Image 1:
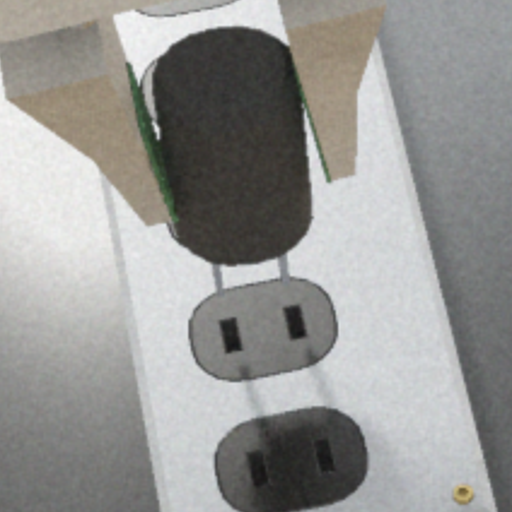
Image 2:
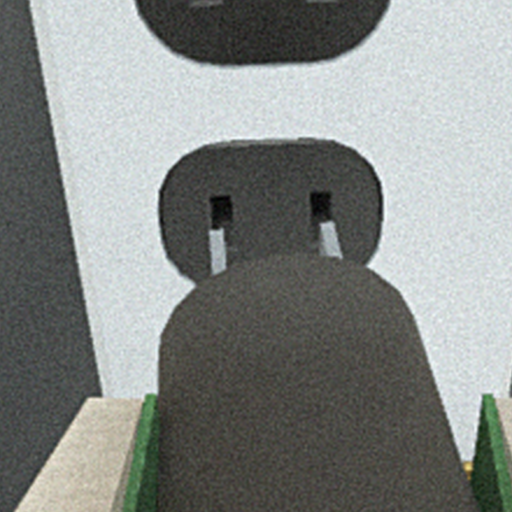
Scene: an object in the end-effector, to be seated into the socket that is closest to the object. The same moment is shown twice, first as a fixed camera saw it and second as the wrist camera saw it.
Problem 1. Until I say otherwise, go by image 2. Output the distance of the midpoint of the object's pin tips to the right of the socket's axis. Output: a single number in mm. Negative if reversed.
-0.2

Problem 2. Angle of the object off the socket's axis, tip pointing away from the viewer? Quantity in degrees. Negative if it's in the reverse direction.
0

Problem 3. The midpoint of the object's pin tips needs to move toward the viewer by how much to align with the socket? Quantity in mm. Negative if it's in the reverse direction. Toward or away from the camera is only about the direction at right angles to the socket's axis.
-3.5

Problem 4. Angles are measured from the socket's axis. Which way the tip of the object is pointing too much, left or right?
It points too much to the left.
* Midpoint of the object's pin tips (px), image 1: (251, 279)
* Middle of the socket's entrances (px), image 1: (263, 328)
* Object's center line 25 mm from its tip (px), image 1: (241, 198)
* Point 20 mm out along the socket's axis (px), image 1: (250, 266)
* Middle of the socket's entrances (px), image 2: (272, 221)
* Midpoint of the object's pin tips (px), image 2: (272, 247)
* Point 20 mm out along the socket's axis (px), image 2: (279, 314)
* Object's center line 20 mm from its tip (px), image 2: (289, 355)
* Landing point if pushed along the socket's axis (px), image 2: (268, 197)
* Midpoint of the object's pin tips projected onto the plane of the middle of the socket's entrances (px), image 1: (258, 315)

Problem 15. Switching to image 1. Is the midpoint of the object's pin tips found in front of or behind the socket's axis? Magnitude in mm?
3.5 mm behind

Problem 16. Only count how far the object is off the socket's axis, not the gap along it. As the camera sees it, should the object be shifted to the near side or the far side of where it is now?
the near side
